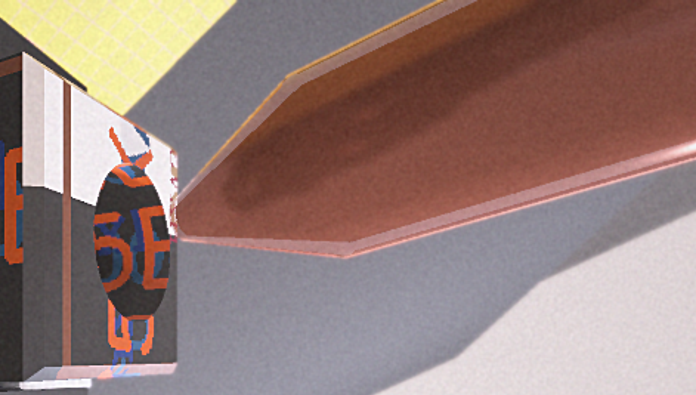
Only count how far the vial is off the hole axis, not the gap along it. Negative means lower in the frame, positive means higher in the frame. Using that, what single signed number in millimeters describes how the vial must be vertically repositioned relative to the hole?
-2.3 mm
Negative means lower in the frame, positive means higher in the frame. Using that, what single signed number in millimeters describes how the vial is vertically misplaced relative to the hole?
+2.3 mm
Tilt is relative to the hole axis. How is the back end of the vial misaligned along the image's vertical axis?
Tilted up
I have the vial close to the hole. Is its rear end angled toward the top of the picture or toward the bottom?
Top
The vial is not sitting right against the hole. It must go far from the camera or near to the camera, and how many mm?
Far from the camera, by 6.3 mm.
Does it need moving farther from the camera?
Yes.
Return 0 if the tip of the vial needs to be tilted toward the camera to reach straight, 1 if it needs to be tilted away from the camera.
0
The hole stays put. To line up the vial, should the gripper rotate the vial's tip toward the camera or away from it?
Rotate the tip 5° toward the camera.
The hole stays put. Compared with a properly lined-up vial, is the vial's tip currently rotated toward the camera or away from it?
The tip is rotated 5° away from the camera.
